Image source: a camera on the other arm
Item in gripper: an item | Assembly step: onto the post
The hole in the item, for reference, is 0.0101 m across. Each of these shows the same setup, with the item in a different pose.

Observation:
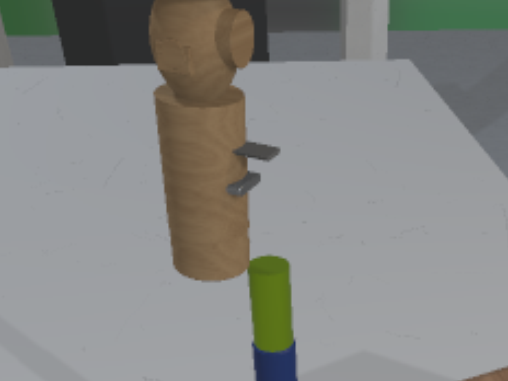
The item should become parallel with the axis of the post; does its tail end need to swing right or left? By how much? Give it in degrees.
left, 3 degrees
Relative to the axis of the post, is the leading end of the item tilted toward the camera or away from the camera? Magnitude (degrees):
away, 1 degree
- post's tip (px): [268, 265]
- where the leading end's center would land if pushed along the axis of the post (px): [213, 273]

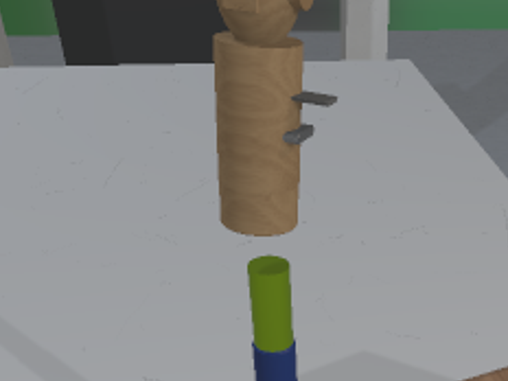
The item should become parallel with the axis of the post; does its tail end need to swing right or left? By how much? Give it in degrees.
left, 4 degrees
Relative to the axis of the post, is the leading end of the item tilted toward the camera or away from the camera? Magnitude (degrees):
toward, 3 degrees
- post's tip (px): [268, 265]
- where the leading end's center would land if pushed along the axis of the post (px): [262, 267]

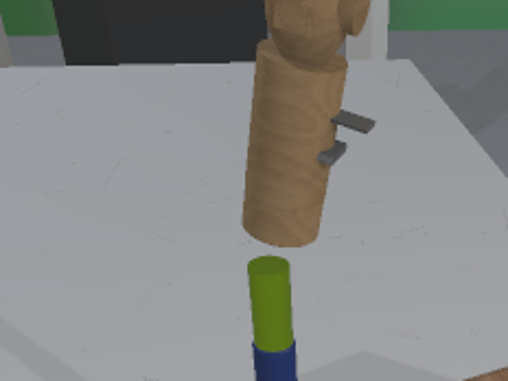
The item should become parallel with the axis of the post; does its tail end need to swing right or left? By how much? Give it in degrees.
left, 10 degrees
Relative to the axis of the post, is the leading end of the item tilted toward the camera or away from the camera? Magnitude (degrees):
away, 4 degrees
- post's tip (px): [268, 265]
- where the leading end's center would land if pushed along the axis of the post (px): [282, 269]

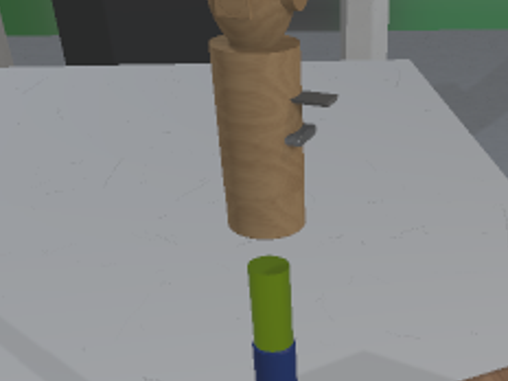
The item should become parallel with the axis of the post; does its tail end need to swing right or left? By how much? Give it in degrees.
0 degrees
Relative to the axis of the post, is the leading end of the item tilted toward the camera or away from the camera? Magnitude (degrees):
0 degrees
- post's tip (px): [268, 265]
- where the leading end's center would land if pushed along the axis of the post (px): [270, 268]

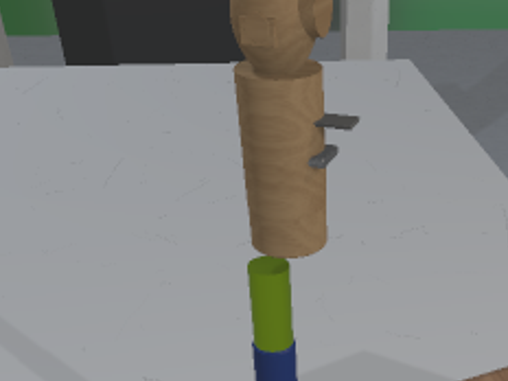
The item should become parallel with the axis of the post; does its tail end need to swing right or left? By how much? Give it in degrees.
right, 1 degree
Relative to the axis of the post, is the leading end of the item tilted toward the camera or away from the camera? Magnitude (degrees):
0 degrees
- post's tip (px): [268, 265]
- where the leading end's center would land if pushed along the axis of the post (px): [290, 268]

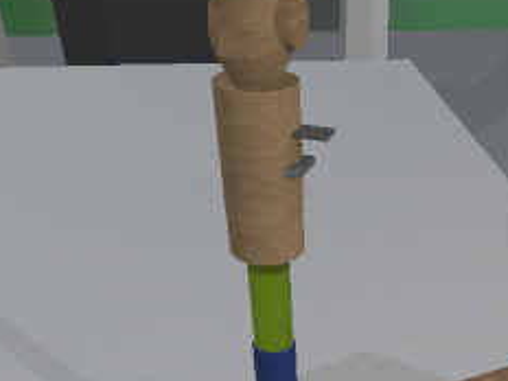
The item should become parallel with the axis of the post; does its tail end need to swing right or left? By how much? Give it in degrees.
0 degrees
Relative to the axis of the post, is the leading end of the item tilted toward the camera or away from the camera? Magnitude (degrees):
0 degrees
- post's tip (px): [268, 265]
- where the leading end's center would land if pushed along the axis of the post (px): [268, 265]
